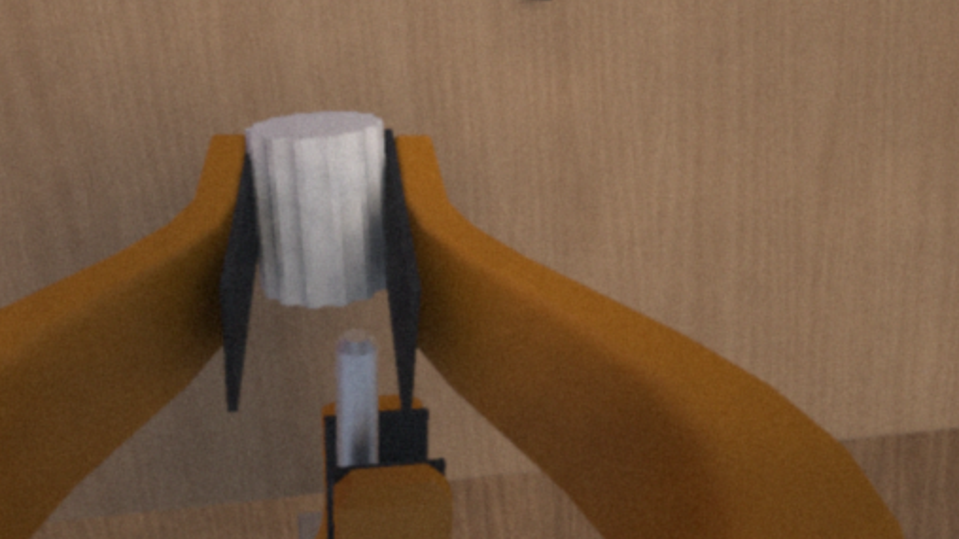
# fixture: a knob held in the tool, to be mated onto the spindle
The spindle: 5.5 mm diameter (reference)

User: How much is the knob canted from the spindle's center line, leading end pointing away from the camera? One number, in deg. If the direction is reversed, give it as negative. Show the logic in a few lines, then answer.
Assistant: Leading end at [326, 281]
10 mm back along its center line: [319, 202]
If it were straight, that would be at [324, 206]
The difference has a component of 4.4 px farther from the camera
At about 3.46 px/mm, that's 4.4 / 3.46 = 1.3 mm
Its back end leans asin(1.3 / 10) = 7° that way, so its leading end points closer to the camera
Answer: -7
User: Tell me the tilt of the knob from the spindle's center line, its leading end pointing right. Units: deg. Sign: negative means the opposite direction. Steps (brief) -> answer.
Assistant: Leading end at [326, 281]
10 mm back along its center line: [319, 202]
If it were straight, that would be at [324, 206]
The difference has a component of 4.3 px left
At about 8.52 px/mm, that's 4.3 / 8.52 = 0.5 mm
Its back end leans asin(0.5 / 10) = 3° that way, so its leading end points right
Answer: 3
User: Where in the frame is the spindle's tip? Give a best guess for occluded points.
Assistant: [356, 335]
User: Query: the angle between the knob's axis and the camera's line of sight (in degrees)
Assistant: 68 degrees
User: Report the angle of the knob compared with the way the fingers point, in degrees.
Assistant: 102 degrees
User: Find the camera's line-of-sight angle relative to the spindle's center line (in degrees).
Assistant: 57 degrees
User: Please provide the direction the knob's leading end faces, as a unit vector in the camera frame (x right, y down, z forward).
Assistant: [0.08, 0.96, 0.26]
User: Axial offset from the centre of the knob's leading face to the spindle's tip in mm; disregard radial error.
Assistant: 7.7 mm
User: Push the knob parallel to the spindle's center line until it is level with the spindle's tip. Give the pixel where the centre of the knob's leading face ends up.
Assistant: [327, 336]
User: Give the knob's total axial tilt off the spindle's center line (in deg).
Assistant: 8 degrees
